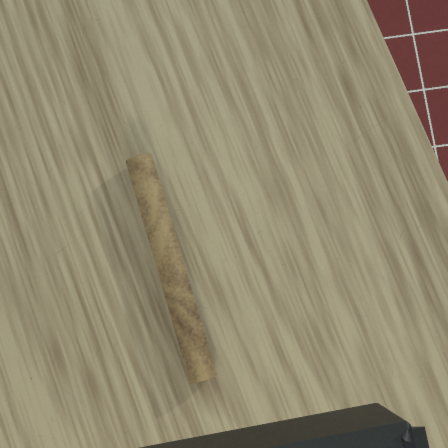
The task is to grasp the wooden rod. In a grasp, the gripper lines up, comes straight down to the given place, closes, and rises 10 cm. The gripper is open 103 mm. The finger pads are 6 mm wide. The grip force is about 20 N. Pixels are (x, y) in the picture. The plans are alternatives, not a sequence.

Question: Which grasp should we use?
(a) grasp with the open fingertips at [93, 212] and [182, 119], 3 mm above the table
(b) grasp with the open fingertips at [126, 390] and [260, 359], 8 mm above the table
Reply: (b)

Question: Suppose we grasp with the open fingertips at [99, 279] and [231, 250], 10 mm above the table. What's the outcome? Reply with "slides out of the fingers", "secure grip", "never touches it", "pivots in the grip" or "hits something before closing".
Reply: secure grip

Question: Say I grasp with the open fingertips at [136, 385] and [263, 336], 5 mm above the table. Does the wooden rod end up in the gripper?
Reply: Yes

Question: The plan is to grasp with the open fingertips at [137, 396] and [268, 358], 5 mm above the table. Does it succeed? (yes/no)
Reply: yes

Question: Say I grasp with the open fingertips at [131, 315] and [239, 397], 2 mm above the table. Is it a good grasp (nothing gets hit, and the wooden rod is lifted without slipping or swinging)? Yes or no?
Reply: No

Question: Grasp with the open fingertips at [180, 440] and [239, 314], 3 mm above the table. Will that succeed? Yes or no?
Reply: No

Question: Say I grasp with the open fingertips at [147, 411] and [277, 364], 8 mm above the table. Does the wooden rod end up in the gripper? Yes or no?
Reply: No

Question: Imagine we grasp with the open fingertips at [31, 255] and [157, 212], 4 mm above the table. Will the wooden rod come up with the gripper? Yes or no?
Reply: No

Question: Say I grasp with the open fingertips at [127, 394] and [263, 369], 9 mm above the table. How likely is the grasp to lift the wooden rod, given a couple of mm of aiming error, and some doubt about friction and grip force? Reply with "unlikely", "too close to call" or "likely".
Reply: too close to call
